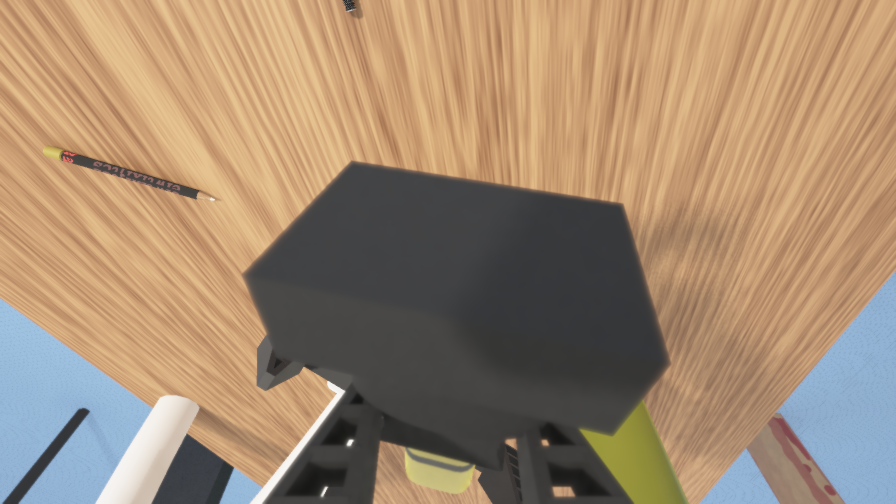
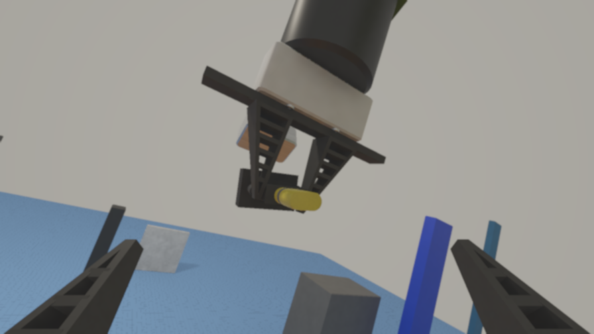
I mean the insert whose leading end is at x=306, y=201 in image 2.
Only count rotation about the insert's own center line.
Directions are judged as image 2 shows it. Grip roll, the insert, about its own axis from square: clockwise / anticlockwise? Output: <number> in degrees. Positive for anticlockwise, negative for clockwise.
12

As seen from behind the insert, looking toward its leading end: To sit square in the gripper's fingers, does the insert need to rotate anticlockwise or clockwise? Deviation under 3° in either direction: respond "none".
anticlockwise

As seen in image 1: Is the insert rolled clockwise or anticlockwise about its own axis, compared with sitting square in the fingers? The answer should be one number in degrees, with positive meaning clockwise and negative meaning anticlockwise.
12

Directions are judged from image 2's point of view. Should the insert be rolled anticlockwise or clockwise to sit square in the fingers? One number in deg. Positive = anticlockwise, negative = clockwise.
-12
